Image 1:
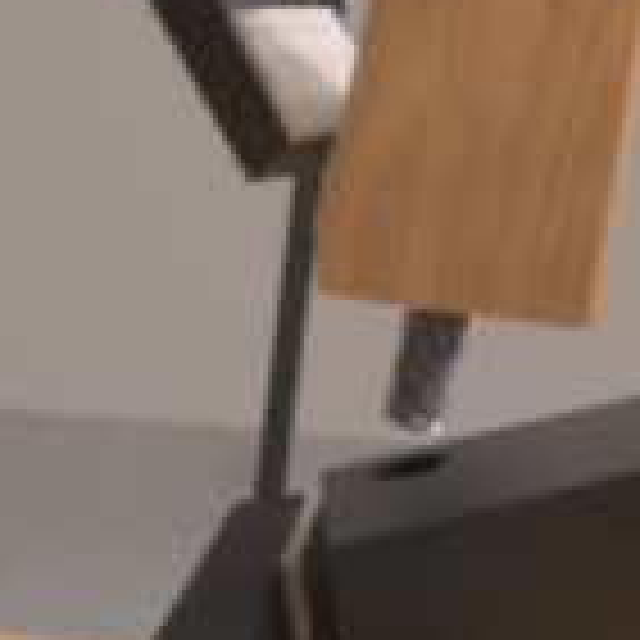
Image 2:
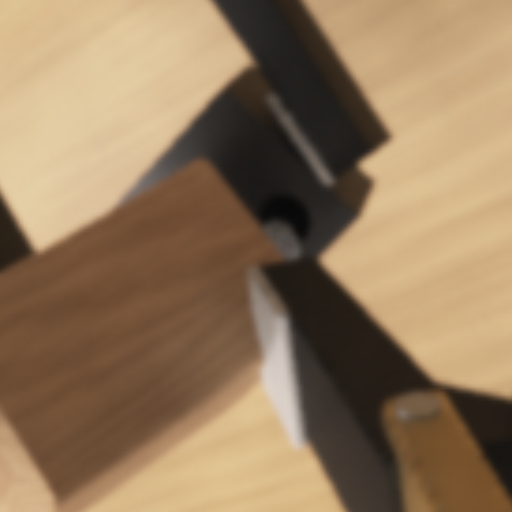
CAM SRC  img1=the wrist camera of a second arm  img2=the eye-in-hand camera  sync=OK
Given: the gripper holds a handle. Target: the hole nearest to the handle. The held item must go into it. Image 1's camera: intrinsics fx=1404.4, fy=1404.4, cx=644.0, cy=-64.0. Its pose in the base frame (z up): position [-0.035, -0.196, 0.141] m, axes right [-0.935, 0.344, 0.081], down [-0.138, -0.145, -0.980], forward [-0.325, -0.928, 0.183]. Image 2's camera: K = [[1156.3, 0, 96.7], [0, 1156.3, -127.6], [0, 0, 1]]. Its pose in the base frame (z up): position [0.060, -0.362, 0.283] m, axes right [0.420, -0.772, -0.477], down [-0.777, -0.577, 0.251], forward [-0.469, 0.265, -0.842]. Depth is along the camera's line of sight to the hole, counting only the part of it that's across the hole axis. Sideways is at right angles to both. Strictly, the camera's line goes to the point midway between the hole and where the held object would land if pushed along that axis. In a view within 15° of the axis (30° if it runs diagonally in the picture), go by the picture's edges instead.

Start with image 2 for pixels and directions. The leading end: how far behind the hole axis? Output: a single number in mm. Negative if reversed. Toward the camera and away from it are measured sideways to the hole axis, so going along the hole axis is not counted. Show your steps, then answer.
Image 2: leading end at [279, 242], hole at [284, 220]
Image 1: leading end at [414, 418], hole at [408, 467]
Let g be the gap along the axis, d the offset away from image 2's camera, and s the offset to the right in image 2
s ≈ 1.3 mm
In image 2 it looks 3.6 mm out along the axis: 0.37 g + 0.93 d - 0.01 s = 3.6
In image 1 it looks 5.3 mm out along the axis: 0.97 g + 0.06 d + 0.23 s = 5.3
Solving: g = 5.0 mm, d = 1.9 mm
So: 1.9
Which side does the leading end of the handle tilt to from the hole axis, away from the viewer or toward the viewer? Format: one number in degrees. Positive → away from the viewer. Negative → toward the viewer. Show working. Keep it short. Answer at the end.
Leading end at [279, 242]
50 mm back along its center line: [83, 368]
If it were straight, that would be at [205, 367]
The difference has a component of 90.4 px away from the viewer
At about 6.49 px/mm, that's 90.4 / 6.49 = 13.9 mm
Its back end leans asin(13.9 / 50) = 16° that way, so its leading end points toward the viewer
So: -16
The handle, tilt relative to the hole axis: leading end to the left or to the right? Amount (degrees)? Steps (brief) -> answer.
Leading end at [279, 242]
50 mm back along its center line: [83, 368]
If it were straight, that would be at [205, 367]
The difference has a component of 105.2 px to the left
At about 7.42 px/mm, that's 105.2 / 7.42 = 14.2 mm
Its back end leans asin(14.2 / 50) = 16° that way, so its leading end points to the right
So: right, 16°
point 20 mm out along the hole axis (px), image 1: [382, 296]
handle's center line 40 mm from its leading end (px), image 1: [484, 94]
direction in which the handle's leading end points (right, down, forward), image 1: [-0.21, 0.98, 0.04]
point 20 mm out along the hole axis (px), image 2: [260, 259]
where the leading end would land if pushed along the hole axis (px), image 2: [285, 233]
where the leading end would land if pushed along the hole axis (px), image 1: [420, 460]
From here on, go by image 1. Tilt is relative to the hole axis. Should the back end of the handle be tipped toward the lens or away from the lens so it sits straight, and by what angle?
Away from the lens, 13°
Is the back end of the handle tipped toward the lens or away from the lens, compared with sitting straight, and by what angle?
Toward the lens, 13°
